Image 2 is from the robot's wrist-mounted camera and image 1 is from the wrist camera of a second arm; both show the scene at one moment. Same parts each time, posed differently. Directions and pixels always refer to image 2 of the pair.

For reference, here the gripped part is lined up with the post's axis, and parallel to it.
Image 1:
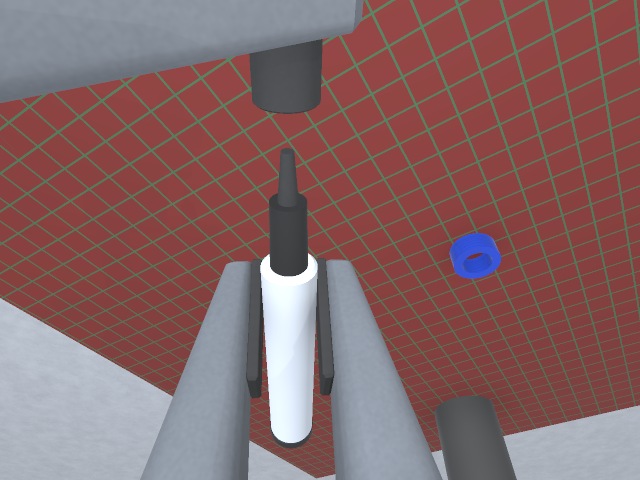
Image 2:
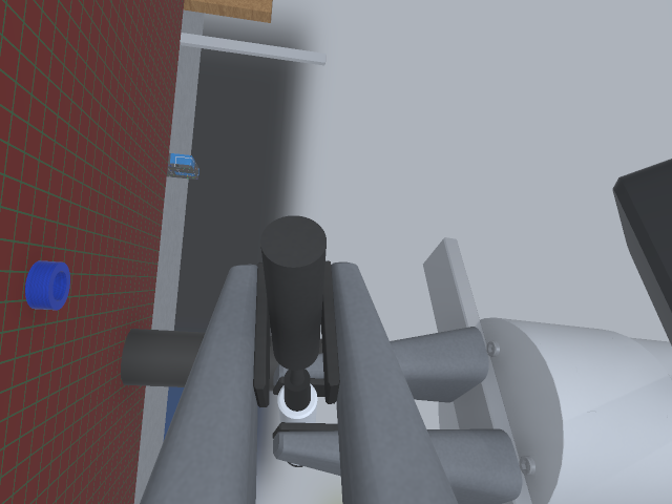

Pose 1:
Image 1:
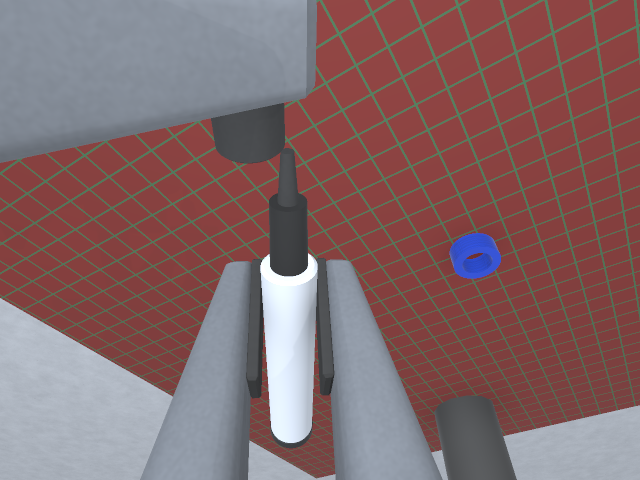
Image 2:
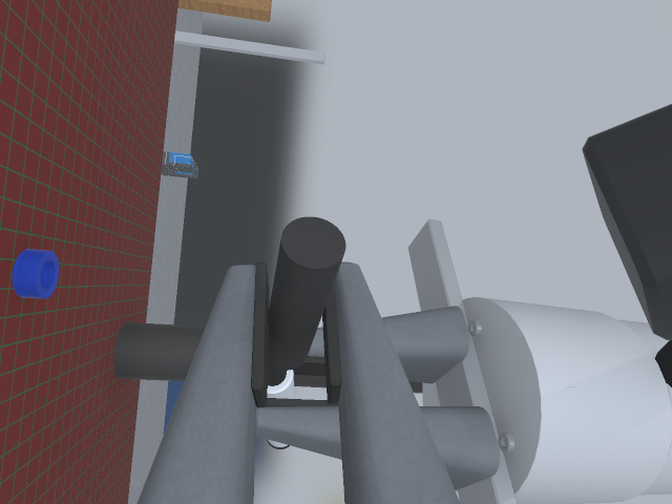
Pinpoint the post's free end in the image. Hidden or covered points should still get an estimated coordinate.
[267, 334]
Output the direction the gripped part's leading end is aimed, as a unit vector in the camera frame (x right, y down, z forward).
[-0.20, 0.59, 0.78]
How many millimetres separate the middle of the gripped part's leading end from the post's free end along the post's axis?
3 mm

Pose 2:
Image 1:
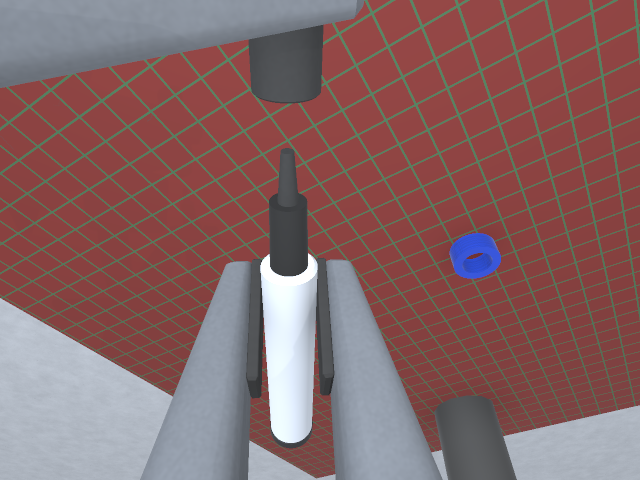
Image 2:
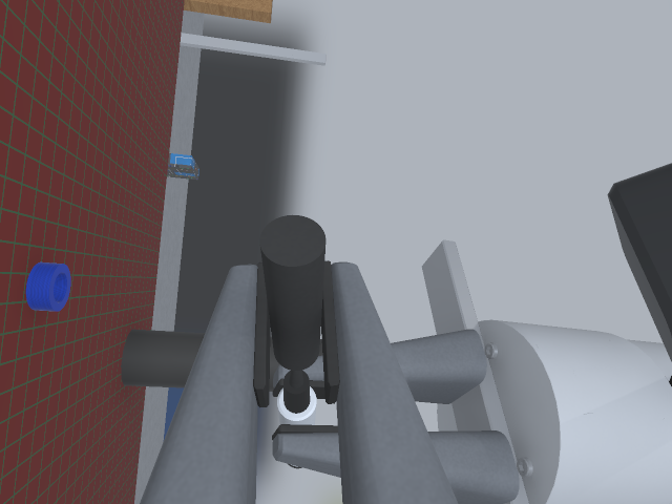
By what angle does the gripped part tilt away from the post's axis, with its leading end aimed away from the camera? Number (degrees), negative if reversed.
0
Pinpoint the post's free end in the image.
[296, 366]
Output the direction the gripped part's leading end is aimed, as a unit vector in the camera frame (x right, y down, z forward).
[-0.05, 0.60, 0.80]
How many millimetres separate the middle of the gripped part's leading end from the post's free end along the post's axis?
9 mm

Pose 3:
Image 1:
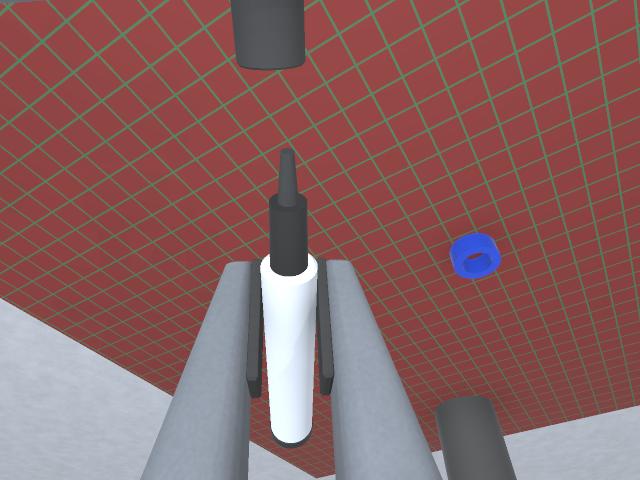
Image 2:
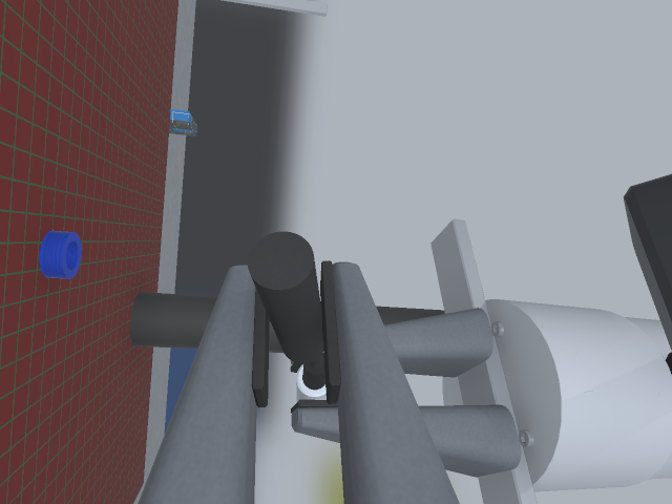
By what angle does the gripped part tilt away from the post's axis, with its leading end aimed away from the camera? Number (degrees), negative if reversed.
2
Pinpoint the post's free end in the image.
[317, 350]
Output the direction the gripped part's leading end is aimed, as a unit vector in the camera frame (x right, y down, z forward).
[0.03, 0.49, 0.87]
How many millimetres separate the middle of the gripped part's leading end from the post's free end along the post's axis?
12 mm

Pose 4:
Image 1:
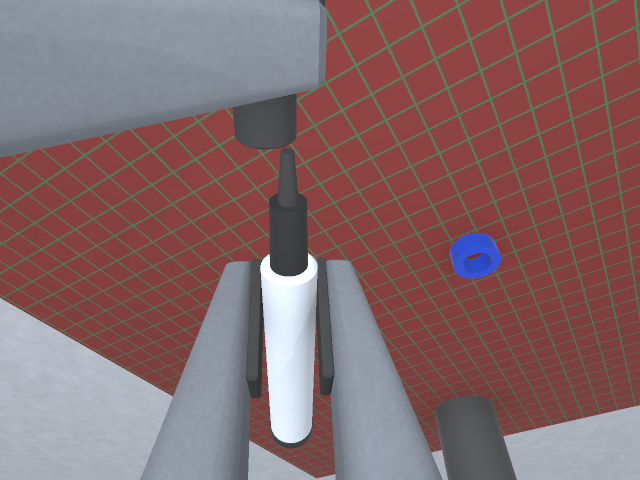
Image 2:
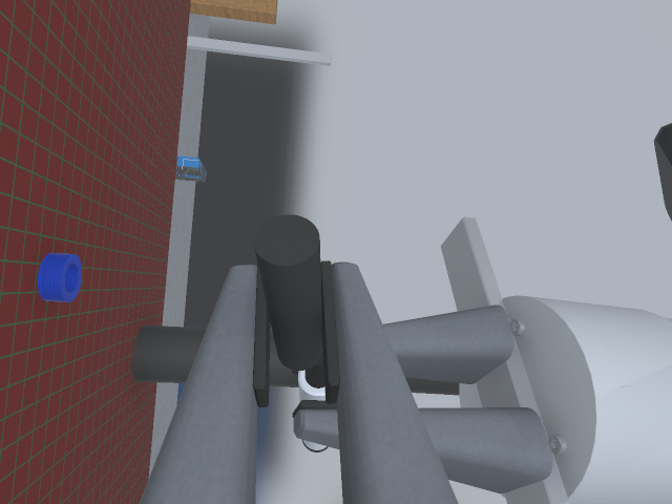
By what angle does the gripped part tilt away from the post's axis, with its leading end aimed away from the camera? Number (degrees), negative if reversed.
0
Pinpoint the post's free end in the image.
[319, 334]
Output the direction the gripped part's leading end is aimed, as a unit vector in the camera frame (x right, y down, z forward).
[-0.01, 0.60, 0.80]
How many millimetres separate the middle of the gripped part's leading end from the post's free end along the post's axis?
0 mm
